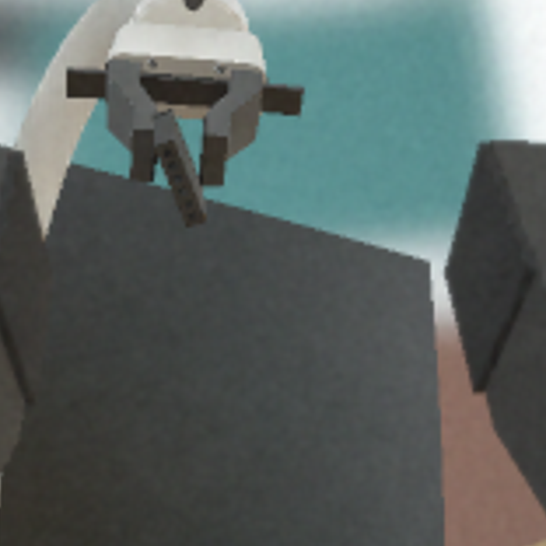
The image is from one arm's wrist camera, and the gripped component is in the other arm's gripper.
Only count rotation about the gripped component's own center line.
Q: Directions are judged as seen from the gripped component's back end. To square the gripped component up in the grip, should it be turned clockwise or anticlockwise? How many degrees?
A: anticlockwise, 24°

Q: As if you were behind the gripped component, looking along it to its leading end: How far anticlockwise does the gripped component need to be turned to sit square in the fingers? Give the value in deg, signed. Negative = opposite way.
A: 24
